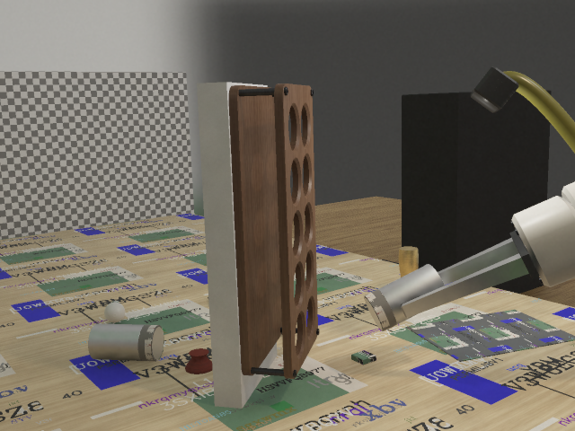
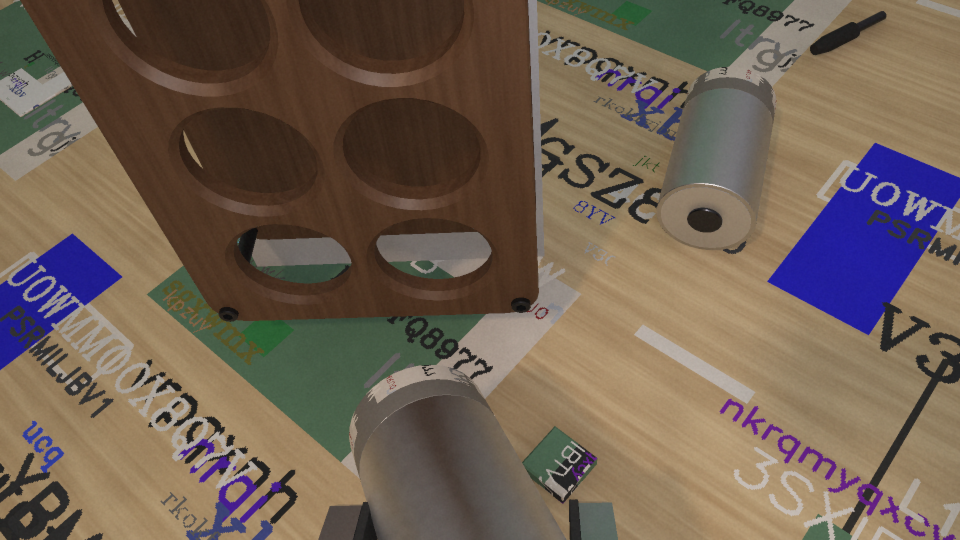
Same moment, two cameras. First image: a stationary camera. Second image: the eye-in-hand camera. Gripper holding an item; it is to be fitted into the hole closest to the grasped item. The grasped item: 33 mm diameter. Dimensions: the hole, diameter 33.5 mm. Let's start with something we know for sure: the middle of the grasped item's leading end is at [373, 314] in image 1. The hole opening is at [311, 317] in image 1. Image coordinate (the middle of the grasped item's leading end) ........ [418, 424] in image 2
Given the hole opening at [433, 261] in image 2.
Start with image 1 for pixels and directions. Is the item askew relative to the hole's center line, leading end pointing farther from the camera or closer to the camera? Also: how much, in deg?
closer, 15°

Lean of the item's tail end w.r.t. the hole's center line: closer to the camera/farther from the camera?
farther

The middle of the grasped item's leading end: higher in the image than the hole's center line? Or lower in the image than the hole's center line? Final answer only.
higher

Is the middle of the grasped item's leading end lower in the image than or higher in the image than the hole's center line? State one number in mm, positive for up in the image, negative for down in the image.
+5.7

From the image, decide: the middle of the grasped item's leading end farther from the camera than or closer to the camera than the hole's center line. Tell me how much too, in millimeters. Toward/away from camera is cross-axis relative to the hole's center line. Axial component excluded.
closer, 1.7 mm

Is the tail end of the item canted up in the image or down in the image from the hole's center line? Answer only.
up
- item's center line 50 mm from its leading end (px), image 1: [425, 287]
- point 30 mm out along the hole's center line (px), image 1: [345, 319]
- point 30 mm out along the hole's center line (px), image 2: [426, 353]
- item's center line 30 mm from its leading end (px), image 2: [456, 510]
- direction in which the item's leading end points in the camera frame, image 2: [-0.32, -0.42, 0.85]
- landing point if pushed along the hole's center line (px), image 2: [431, 248]
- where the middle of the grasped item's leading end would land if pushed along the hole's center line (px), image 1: [310, 311]

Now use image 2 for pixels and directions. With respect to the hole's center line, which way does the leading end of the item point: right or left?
left

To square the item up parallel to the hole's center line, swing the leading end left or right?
right

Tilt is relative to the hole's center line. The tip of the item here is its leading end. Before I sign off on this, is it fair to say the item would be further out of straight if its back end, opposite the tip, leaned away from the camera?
No
